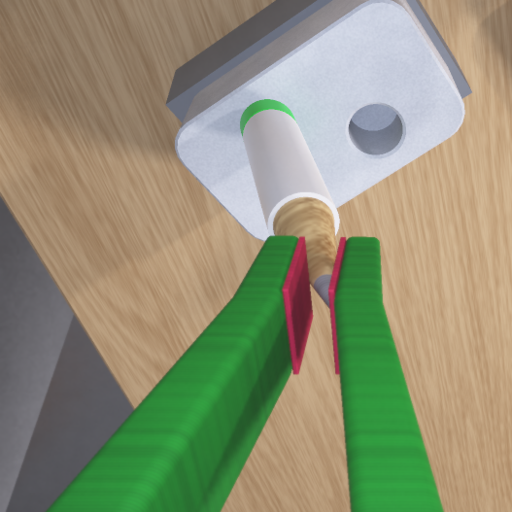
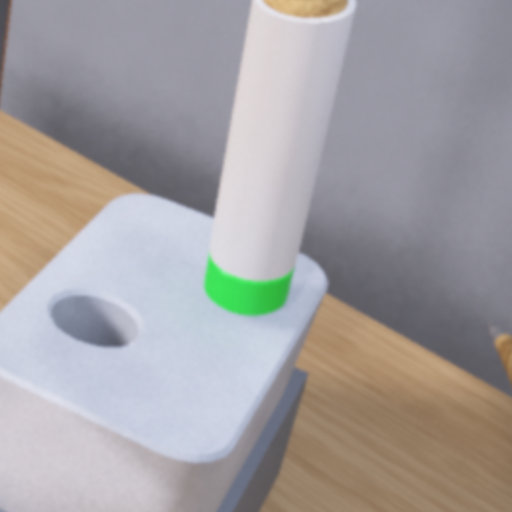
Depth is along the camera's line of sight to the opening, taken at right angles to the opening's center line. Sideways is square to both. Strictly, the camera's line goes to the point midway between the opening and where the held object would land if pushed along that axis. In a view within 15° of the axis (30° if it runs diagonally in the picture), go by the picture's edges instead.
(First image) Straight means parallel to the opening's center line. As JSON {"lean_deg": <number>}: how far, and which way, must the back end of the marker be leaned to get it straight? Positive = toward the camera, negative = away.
{"lean_deg": -2}
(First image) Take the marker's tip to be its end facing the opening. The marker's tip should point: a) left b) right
b
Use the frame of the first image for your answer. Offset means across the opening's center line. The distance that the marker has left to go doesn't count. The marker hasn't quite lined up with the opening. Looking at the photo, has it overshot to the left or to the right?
It has overshot to the left.
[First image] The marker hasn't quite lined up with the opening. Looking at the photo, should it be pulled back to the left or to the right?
It should be pulled back to the right.
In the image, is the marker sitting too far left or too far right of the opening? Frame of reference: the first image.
Left
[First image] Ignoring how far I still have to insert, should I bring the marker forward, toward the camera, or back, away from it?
I should bring it back.
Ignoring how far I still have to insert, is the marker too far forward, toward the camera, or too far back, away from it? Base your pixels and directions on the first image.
It's too far forward.
